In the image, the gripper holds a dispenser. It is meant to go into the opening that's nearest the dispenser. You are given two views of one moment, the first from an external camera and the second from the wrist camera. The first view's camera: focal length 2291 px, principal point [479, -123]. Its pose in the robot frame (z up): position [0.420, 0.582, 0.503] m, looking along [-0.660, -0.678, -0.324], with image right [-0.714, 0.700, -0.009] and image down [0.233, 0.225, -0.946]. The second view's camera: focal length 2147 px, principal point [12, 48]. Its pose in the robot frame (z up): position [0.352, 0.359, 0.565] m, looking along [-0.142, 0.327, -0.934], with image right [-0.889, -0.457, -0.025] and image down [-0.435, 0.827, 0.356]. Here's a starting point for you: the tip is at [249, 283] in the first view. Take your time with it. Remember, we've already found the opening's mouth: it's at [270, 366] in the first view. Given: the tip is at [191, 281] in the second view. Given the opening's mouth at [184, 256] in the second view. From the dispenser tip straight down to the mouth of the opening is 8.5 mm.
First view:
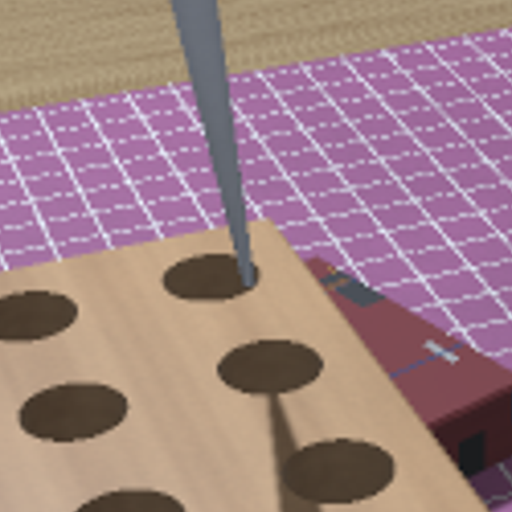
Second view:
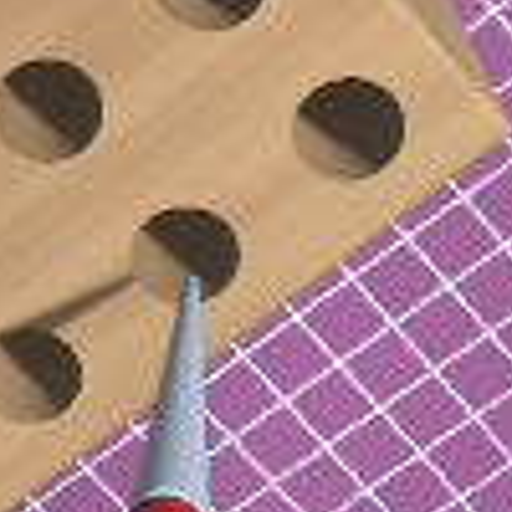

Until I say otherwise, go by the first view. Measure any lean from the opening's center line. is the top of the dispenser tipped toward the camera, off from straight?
yes

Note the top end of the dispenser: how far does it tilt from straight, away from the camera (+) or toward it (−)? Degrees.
-2°

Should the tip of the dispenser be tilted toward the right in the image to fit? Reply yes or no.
no

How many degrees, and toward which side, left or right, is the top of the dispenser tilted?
7 degrees, left

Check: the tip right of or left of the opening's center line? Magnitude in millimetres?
Left, 2 mm

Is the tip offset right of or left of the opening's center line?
Left

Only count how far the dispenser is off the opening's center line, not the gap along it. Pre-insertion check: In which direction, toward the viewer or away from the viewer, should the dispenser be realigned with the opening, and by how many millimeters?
Toward the viewer, 1 mm
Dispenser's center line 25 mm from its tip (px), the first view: [203, 46]
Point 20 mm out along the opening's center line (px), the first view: [261, 176]
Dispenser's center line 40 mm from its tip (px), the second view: [170, 492]
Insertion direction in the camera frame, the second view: [0.02, -0.36, 0.93]
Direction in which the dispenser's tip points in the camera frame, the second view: [0.12, -0.26, 0.96]
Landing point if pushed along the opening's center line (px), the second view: [186, 238]
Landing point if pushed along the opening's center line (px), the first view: [253, 363]

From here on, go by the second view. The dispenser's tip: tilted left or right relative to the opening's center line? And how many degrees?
Right, 4°

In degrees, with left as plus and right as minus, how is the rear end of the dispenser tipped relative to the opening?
+4°
